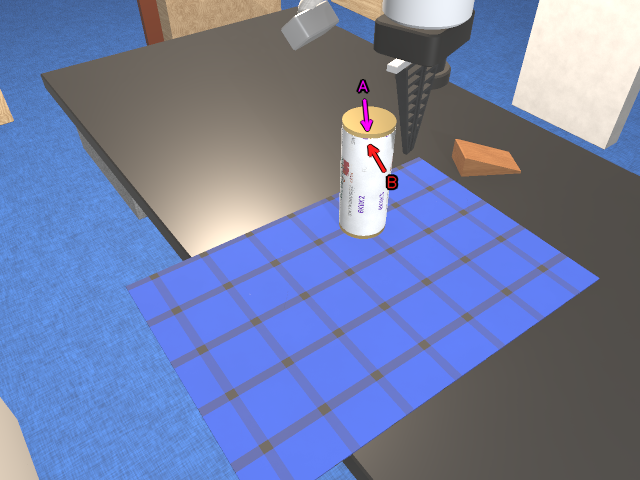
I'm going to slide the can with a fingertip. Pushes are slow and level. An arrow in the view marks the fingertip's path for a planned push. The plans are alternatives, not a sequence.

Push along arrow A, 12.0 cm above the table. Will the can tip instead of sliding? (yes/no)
yes

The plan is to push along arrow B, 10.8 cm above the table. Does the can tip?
Yes
